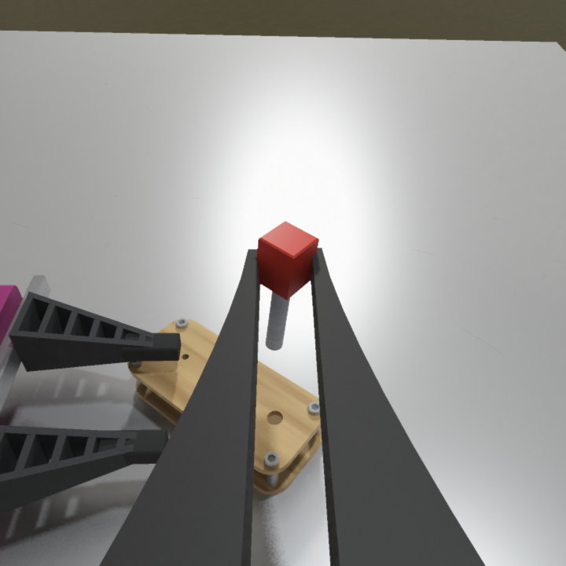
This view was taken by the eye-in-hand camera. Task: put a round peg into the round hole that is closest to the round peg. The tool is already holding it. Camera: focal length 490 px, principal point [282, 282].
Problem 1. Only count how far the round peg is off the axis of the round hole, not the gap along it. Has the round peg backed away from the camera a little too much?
Yes
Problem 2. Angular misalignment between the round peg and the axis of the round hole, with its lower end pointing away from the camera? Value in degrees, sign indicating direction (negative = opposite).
0.4
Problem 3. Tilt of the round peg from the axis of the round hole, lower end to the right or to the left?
Left
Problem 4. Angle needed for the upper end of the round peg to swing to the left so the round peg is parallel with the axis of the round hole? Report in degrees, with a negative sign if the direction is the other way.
7.0
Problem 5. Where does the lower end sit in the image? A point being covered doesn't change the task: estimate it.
[273, 344]
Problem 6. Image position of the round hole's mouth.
[274, 417]
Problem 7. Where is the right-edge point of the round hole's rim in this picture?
[282, 417]
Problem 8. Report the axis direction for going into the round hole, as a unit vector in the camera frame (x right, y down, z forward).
[0.02, 0.74, 0.67]
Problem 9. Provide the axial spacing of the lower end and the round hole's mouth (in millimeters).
42 mm
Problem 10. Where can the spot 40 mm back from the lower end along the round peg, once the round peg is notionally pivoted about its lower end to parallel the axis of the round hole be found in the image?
[270, 258]
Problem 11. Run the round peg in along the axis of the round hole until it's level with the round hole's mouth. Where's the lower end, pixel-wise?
[276, 411]
